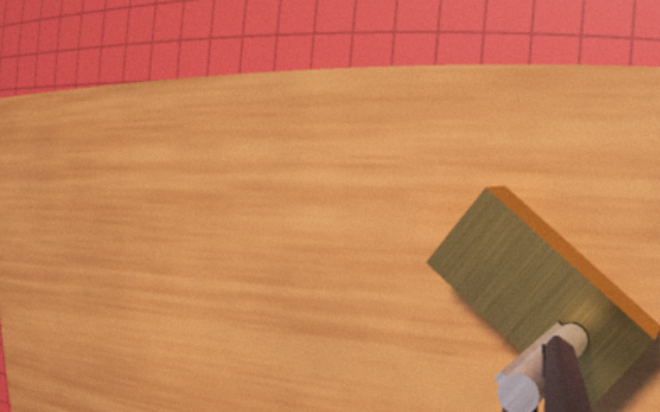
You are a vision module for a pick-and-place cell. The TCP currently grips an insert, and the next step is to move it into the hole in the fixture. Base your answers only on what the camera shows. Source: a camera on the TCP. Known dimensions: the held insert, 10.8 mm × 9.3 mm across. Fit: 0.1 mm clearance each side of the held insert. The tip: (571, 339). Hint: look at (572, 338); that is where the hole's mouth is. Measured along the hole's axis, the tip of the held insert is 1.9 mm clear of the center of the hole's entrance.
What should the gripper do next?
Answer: It's lined up and straight, so push it straight in.
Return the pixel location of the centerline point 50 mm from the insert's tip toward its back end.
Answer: (521, 390)
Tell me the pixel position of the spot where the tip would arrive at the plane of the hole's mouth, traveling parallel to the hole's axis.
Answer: (572, 338)
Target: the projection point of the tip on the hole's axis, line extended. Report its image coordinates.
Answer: (570, 340)
